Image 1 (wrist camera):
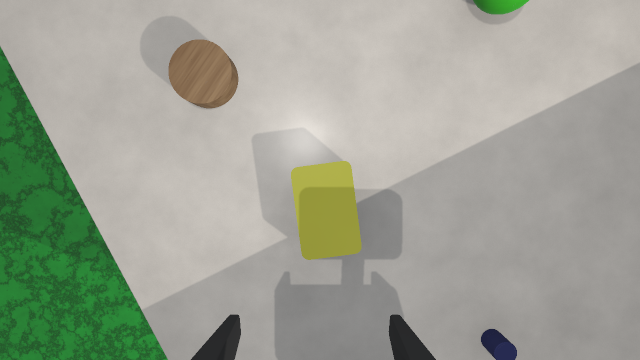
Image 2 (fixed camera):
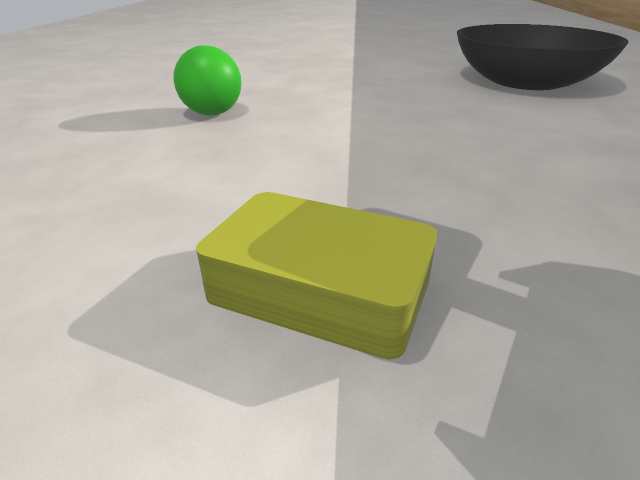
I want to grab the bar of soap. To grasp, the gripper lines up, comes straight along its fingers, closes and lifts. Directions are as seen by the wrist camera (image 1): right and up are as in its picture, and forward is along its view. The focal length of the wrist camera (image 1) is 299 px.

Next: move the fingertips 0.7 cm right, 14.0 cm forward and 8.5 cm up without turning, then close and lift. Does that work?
No.

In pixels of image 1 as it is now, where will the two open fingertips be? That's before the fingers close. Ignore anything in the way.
[288, 156] and [360, 156]

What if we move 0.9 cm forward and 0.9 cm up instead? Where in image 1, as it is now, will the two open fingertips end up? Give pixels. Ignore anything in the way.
[245, 295] and [384, 295]
